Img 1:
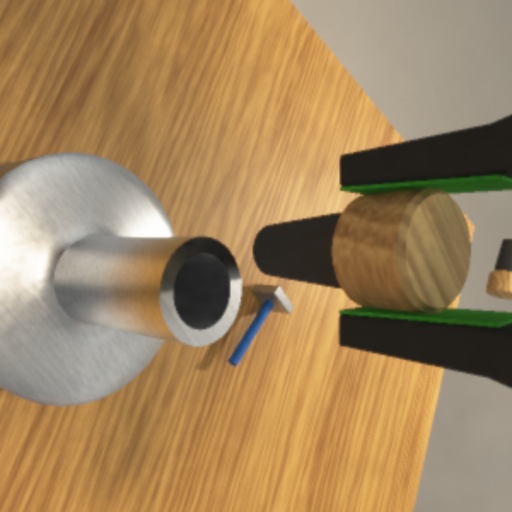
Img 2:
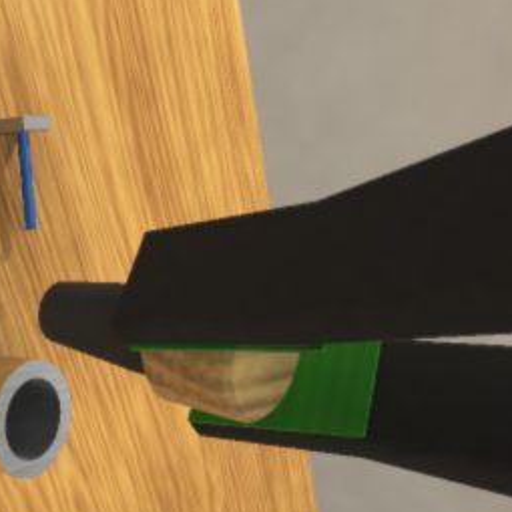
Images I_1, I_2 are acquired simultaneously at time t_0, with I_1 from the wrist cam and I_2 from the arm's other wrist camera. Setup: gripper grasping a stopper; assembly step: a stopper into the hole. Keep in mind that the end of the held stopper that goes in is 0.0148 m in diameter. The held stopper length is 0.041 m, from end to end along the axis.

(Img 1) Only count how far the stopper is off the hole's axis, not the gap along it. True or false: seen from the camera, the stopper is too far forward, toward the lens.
False

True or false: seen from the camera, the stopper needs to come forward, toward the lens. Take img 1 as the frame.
True

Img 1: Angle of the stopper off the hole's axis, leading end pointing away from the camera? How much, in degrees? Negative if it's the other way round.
7

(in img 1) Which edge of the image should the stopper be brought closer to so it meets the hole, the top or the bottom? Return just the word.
bottom

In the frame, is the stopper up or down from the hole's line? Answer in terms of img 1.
It's up from the line in the frame.

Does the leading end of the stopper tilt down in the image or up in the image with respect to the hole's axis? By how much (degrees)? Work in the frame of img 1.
0°
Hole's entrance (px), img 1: (203, 291)
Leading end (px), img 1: (272, 250)
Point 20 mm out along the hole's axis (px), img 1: (279, 299)
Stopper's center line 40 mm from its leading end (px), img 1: (433, 250)
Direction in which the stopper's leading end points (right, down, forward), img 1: [-0.61, -0.01, 0.80]
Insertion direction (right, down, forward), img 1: [-0.70, -0.03, 0.71]
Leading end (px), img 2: (60, 311)
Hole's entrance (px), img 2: (34, 419)
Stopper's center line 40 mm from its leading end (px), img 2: (261, 351)
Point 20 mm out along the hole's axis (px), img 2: (124, 438)
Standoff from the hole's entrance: 2.1 mm
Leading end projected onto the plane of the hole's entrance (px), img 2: (51, 311)
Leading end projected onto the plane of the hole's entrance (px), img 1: (265, 250)

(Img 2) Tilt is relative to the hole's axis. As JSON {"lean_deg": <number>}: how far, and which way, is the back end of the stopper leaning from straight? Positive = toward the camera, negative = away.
{"lean_deg": 4}

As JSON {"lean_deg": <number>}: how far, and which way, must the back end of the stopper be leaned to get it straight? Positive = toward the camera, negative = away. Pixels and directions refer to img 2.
{"lean_deg": -4}
